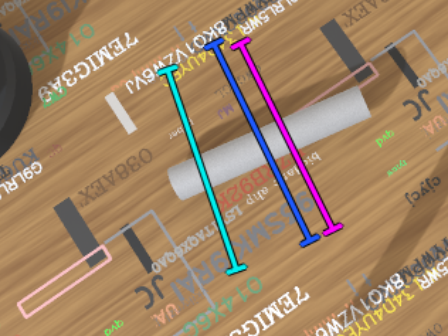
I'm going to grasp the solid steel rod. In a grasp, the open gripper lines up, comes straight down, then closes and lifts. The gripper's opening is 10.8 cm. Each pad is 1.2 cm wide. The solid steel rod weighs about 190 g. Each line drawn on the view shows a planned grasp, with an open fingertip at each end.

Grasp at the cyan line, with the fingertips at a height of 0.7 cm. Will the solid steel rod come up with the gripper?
Yes
